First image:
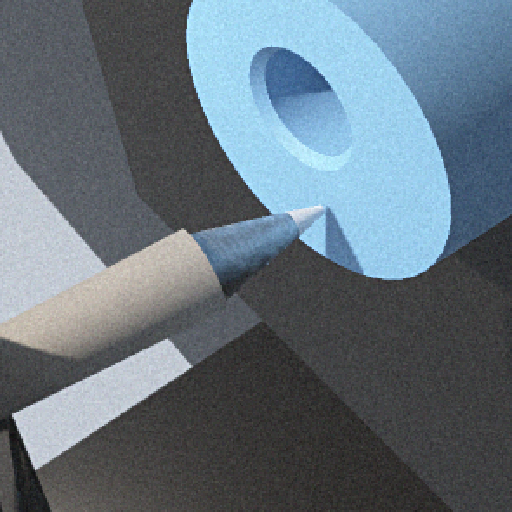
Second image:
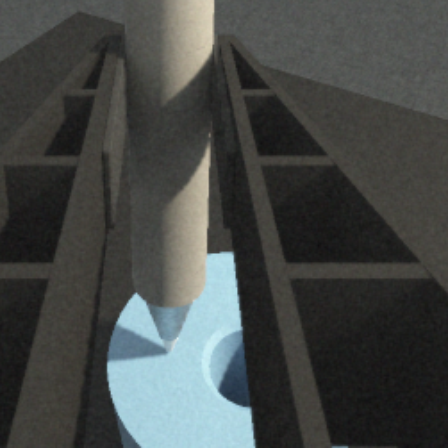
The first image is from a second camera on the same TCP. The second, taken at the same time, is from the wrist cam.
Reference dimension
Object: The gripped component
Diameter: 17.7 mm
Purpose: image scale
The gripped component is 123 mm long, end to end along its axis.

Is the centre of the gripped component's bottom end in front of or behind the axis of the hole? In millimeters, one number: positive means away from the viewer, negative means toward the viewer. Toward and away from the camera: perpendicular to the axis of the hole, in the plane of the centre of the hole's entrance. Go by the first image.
12
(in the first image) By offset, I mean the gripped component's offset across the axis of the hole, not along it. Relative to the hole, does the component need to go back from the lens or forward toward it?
Forward toward the lens, 12 mm.
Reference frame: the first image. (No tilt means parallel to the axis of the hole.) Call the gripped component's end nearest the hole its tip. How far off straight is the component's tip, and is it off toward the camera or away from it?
4°, toward the camera
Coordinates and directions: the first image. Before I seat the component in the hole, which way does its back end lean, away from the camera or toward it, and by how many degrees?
Away from the camera, by 4 degrees.
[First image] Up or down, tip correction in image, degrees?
Up 7°
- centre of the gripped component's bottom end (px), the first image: (321, 209)
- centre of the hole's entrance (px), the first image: (297, 110)
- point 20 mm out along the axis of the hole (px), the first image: (196, 181)
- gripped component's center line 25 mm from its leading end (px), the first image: (195, 273)
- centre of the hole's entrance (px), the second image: (250, 362)
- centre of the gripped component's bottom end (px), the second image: (169, 349)
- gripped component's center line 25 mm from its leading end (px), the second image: (169, 274)
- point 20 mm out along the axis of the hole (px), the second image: (247, 311)
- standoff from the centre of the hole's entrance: 1 mm
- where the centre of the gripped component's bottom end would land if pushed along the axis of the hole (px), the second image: (169, 351)
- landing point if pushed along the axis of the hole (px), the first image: (327, 205)
